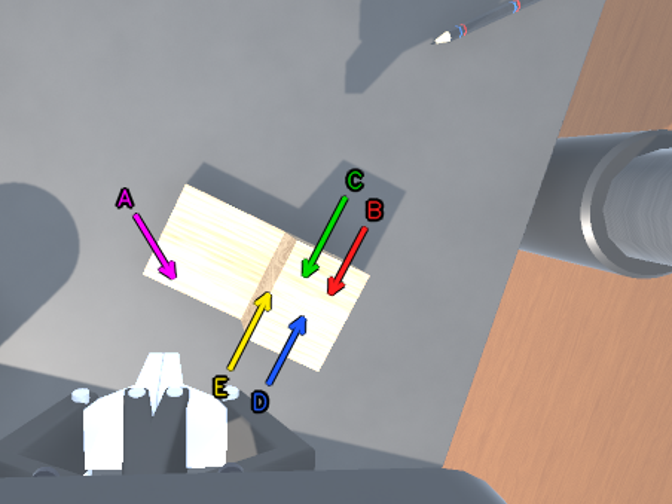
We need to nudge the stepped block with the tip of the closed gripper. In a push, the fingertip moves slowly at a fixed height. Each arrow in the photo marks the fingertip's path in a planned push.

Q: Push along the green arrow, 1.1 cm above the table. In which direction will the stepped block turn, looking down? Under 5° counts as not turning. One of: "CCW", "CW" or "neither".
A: CW
